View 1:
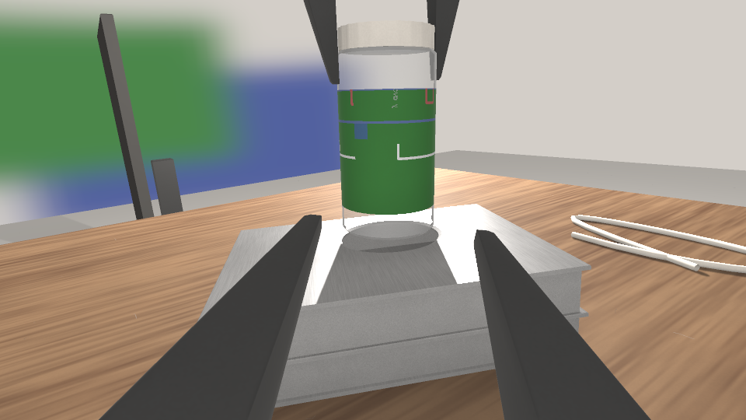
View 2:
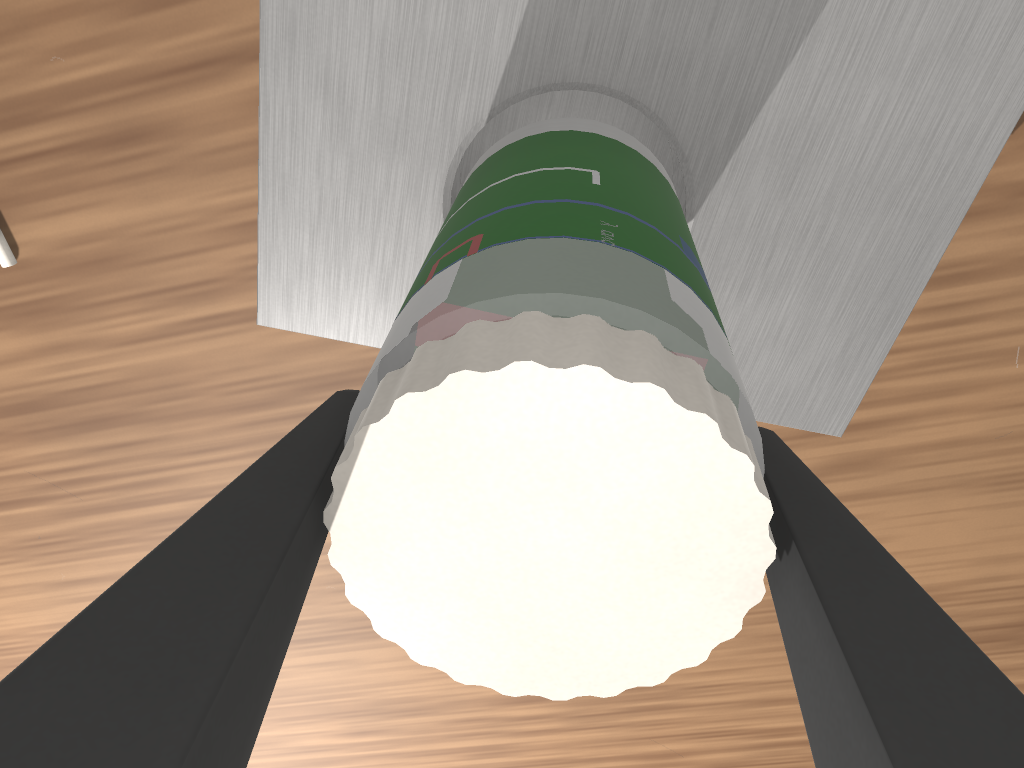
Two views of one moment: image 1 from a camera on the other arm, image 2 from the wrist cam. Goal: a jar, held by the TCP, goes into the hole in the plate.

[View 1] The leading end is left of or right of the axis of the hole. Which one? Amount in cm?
0.09 cm left
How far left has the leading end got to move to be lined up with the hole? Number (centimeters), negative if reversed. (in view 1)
-0.09
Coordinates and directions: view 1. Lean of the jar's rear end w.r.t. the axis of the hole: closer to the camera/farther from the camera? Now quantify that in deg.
1.2 degrees closer
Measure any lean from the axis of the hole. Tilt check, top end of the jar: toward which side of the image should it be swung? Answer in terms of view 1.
Left
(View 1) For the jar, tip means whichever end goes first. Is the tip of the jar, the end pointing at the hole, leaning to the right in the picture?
No
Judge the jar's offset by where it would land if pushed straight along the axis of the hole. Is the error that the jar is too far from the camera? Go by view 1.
Yes
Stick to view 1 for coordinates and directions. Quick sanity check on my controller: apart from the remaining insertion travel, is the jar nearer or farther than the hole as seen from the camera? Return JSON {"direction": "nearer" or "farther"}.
{"direction": "farther"}
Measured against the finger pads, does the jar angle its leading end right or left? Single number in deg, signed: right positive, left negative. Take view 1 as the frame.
-1.5
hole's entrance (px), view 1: x=389, y=234
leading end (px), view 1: x=387, y=225
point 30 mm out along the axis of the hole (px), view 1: x=386, y=188
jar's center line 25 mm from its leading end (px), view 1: x=387, y=187
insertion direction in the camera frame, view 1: [0.07, 0.97, 0.24]
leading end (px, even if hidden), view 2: x=566, y=232
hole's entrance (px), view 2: x=567, y=214
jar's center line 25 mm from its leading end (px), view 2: x=563, y=270
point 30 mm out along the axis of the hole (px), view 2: x=569, y=262
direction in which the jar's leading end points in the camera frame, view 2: [0.09, -0.51, 0.85]
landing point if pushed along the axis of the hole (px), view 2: x=566, y=225
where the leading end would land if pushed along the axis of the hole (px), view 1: x=388, y=233
